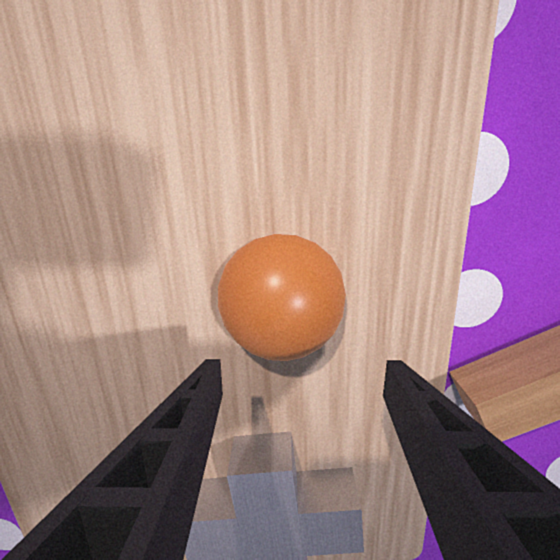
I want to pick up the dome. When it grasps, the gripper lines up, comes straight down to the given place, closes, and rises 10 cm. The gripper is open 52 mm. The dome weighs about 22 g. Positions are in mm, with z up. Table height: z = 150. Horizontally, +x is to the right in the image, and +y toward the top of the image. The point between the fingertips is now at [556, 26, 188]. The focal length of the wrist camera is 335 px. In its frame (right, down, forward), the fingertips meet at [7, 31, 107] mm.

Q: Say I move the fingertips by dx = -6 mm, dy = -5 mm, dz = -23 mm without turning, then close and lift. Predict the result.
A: It slips out of the fingers as they lift.

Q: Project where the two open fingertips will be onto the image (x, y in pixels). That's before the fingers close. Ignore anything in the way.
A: [219, 352] and [352, 352]
